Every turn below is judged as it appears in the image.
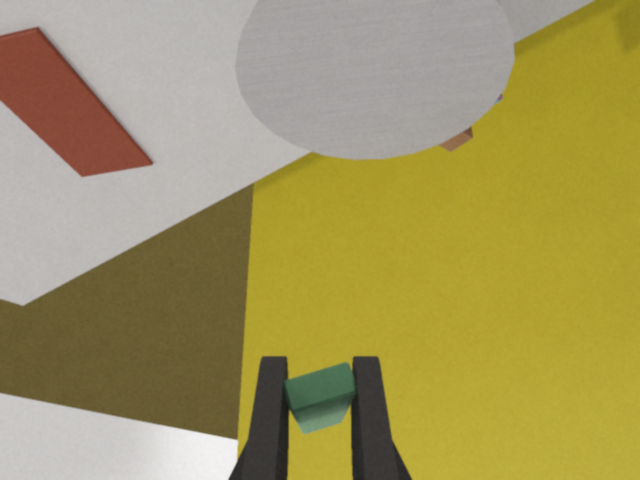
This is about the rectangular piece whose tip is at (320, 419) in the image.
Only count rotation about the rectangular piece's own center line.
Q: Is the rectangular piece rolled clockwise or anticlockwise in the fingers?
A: Anticlockwise
